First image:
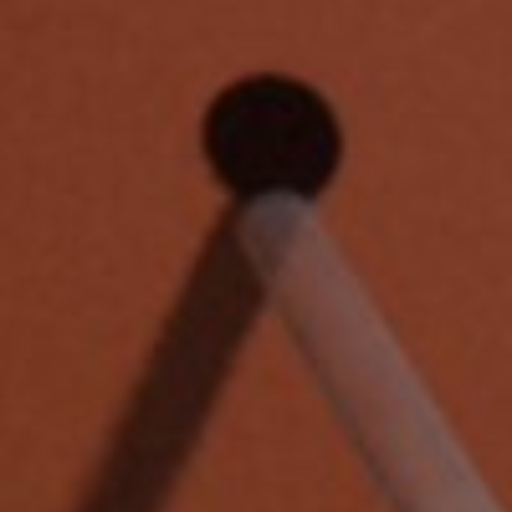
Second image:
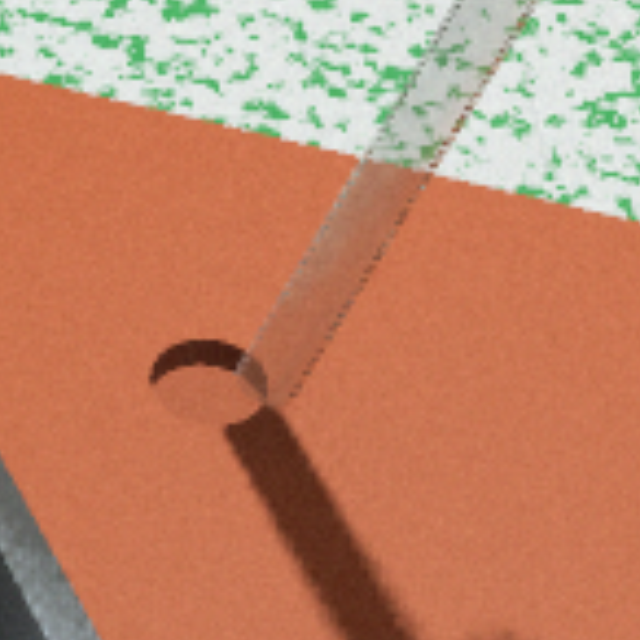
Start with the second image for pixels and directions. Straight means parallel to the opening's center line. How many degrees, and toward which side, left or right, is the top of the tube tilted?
18 degrees, right

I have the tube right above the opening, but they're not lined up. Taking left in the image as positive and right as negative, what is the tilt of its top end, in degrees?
-18°

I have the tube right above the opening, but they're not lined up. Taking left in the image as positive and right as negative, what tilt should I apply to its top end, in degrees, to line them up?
18°

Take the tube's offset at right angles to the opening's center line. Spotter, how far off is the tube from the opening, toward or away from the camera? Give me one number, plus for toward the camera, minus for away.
+2.7 mm

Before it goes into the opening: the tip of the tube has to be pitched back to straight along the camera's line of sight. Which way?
Away from the lens

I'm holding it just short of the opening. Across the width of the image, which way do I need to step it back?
To the left.

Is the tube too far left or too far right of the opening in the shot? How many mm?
Right, 4.8 mm

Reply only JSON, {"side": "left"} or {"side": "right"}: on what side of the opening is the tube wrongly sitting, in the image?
{"side": "right"}
